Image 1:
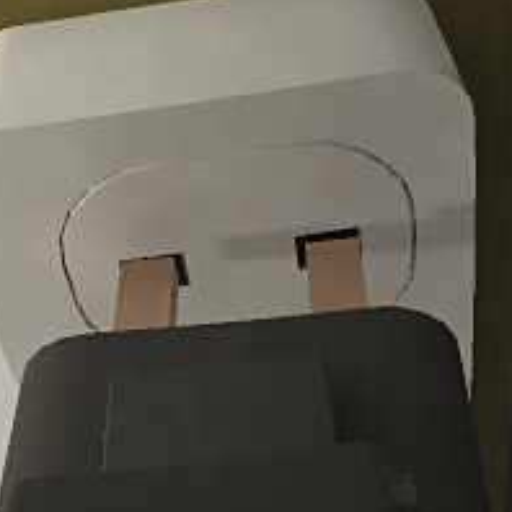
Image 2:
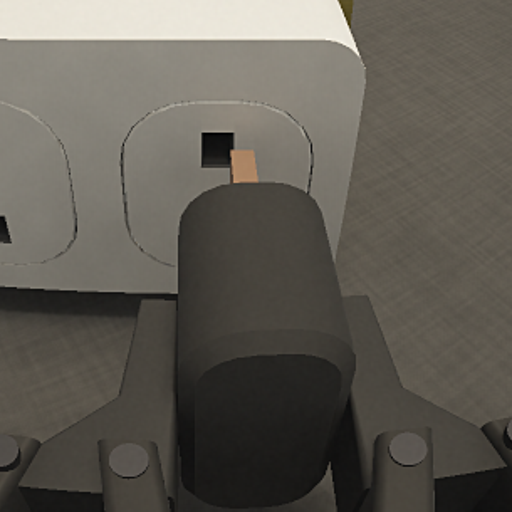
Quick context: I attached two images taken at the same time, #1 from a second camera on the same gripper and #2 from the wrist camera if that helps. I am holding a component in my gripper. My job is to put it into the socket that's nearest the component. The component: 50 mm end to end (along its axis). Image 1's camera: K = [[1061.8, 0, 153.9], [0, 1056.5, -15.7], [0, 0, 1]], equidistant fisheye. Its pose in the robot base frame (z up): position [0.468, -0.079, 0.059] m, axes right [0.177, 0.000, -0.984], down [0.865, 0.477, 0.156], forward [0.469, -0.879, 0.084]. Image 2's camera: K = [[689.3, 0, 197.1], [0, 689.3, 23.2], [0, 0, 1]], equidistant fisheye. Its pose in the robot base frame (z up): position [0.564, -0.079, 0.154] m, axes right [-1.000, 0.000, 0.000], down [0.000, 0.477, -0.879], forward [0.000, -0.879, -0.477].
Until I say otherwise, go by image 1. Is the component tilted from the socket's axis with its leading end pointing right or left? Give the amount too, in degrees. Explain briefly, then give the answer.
Leading end at [241, 259]
10 mm back along its center line: [241, 319]
If it were straight, that would be at [246, 319]
The difference has a component of 5.3 px left
At about 8.92 px/mm, that's 5.3 / 8.92 = 0.6 mm
Its back end leans asin(0.6 / 10) = 3° that way, so its leading end points right
Answer: right, 3 deg

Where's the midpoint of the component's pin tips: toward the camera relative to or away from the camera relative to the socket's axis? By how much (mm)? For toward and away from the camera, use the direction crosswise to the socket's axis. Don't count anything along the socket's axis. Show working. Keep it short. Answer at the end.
Image 1: leading end at [241, 259], socket at [241, 261]
Image 2: leading end at [239, 210], socket at [216, 195]
Let g be the gap along the axis, d the offset away from image 1's camera, and s the offset to the right in image 1
s ≈ 0.0 mm
In image 1 it looks -0.2 mm out along the axis: 0.69 g + 0.72 d = -0.2
In image 2 it looks 4.1 mm across the axis (right is positive): -0.99 d - 0.1 s = 4.1
Solving: g = 4.0 mm, d = -4.1 mm
Answer: toward, 4.1 mm

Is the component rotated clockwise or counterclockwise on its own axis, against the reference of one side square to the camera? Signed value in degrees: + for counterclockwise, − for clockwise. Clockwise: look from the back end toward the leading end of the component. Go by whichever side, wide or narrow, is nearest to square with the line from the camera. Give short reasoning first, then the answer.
Across its leading end, its midline runs from [125, 270] to [359, 246]
Square to the camera, that would run from [123, 260] to [359, 257]
So it's rolled about 7° counterclockwise
Answer: 7

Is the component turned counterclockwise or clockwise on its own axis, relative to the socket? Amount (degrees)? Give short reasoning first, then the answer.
Across its leading end, its midline runs from [125, 270] to [359, 246]
Matched to the socket, that would run from [125, 270] to [359, 246]
So it's rolled about 0°
Answer: 0 deg
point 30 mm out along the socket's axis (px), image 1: [259, 453]
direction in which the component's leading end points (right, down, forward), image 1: [0.06, -0.47, 0.88]
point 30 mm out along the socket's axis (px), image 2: [220, 321]
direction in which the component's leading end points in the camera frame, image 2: [-0.01, -0.42, 0.91]
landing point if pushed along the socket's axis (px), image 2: [238, 195]
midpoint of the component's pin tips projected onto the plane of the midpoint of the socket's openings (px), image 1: [239, 237]

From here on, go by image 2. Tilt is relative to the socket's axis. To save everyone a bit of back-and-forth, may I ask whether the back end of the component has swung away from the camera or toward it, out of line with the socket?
Toward

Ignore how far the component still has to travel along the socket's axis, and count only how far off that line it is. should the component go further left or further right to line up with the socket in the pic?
further left

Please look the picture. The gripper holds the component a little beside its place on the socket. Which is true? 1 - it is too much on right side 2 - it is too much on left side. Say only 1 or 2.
1
